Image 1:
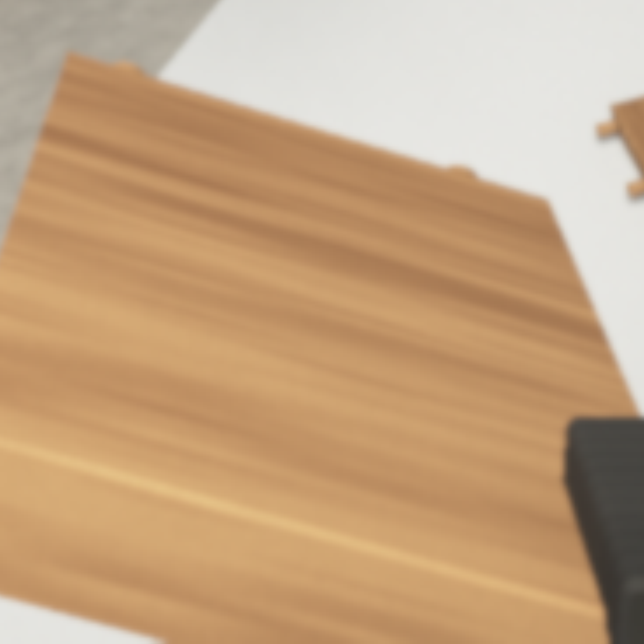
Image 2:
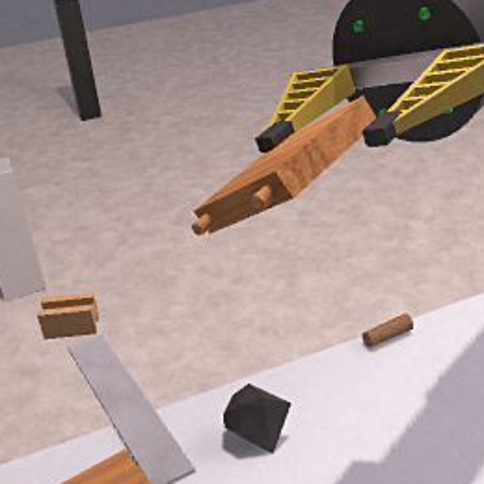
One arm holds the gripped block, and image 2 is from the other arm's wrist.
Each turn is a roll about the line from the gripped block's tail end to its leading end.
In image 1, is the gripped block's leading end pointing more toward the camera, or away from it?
away

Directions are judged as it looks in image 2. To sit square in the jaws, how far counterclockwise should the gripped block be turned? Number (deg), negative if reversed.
-18.4

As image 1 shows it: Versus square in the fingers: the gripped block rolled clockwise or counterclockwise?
clockwise
